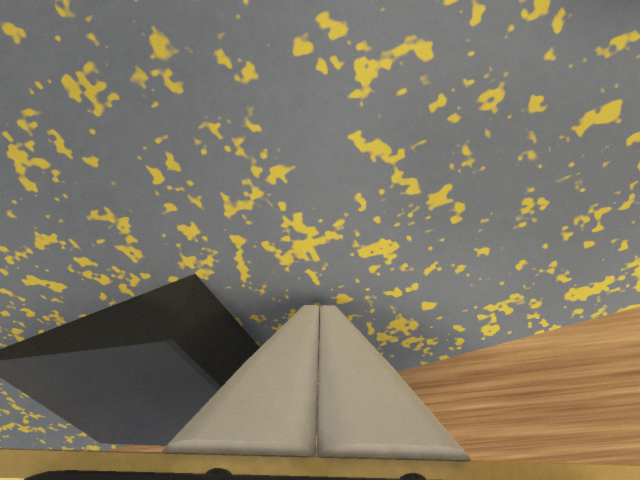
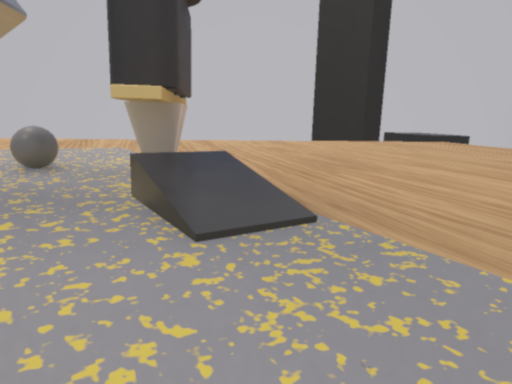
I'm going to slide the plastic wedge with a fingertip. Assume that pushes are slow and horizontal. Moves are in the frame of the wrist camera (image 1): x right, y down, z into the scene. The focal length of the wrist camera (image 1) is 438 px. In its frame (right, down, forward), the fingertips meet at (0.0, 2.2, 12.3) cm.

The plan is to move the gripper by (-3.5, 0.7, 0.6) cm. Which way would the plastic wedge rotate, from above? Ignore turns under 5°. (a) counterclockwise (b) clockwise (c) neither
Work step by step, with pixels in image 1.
The push goes from (319, 319) to (200, 340).
In image 1, it goes mostly left.
The center of mass is at (159, 381). Projected to the push's height, it's at (161, 377).
The push's line passes above the center of mass.
Pushing left, above the center of mass, turns it counterclockwise.
Answer: a
